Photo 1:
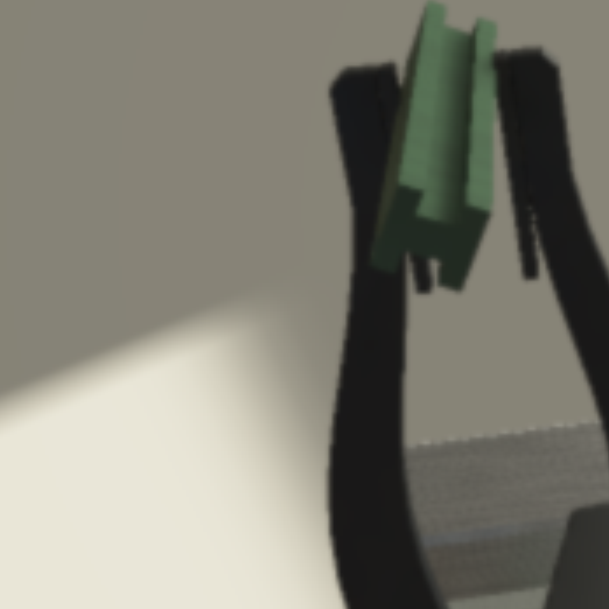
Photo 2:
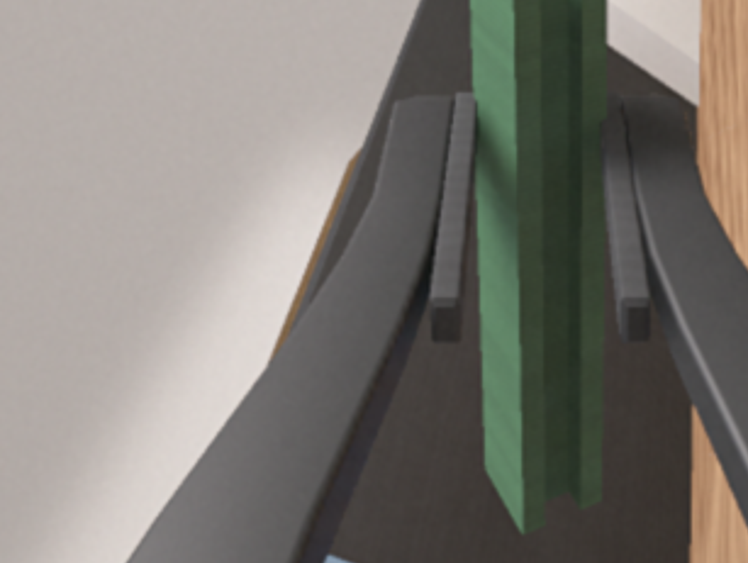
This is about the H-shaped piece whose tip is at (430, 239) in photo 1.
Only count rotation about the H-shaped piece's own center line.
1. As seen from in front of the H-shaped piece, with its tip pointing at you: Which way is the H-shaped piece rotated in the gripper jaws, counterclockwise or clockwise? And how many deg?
Clockwise, 27°
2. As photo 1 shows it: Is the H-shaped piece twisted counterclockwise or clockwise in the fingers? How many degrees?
Clockwise, 27°
